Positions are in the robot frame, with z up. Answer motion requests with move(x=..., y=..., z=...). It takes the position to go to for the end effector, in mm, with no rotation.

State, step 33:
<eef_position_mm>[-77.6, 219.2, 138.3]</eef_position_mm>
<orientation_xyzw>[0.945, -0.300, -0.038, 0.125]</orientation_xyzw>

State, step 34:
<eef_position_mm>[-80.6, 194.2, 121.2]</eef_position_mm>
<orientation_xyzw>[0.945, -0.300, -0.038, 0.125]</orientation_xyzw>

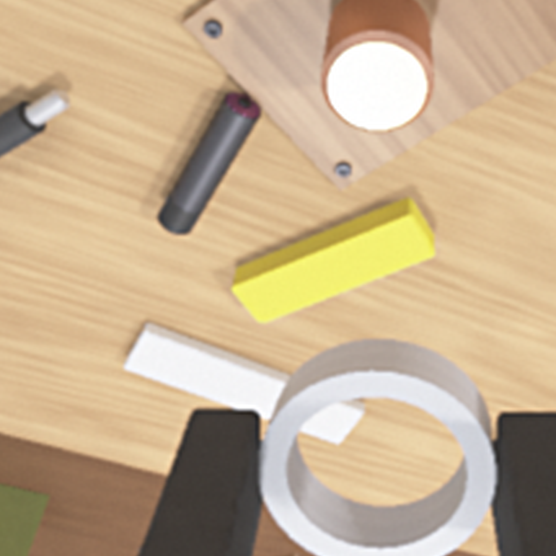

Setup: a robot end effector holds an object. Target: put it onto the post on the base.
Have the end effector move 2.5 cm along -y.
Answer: move(x=-80.6, y=169.2, z=121.2)
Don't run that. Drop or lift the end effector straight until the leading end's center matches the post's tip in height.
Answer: move(x=-80.6, y=194.2, z=36.9)
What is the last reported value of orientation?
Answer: [0.945, -0.300, -0.038, 0.125]
